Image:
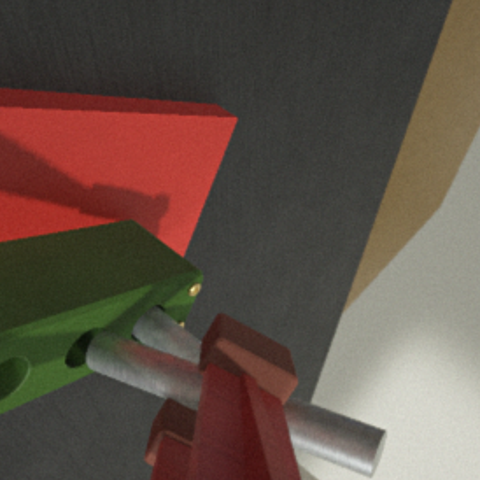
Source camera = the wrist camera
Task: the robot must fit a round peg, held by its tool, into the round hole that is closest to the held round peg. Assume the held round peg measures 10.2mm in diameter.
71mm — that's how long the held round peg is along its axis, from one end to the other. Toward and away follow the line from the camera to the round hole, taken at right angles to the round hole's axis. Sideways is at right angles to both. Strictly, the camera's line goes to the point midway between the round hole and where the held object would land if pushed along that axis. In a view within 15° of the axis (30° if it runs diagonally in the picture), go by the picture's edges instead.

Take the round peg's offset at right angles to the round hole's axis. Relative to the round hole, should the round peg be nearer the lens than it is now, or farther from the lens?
Nearer

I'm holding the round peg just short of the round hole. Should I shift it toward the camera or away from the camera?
I should shift it toward the camera.

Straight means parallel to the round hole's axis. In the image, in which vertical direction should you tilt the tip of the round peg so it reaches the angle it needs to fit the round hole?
Up

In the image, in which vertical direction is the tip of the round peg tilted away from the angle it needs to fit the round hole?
Down

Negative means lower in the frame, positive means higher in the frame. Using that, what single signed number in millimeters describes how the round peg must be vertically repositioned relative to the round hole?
-2 mm

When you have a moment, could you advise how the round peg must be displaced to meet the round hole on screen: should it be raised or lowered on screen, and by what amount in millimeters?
Lowered, 2 mm

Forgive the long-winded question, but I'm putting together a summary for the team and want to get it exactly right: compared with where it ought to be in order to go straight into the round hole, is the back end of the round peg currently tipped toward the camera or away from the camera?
Toward

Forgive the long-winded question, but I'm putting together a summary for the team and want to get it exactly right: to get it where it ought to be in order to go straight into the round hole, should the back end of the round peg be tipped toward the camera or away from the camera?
Away

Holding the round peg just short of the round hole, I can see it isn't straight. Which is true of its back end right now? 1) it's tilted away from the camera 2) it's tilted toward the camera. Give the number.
2
